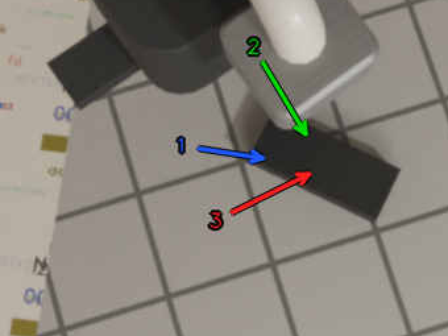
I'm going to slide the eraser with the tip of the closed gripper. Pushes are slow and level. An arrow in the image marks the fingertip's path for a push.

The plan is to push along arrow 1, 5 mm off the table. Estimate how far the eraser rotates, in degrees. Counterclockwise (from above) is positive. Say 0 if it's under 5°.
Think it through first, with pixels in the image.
The push goes from [199, 148] to [262, 158].
In the image, it goes mostly right.
The center of mass is at [324, 166].
The push's line passes through the center of mass.
Pushing right, through the center of mass, slides it with almost no turn.
Answer: 0
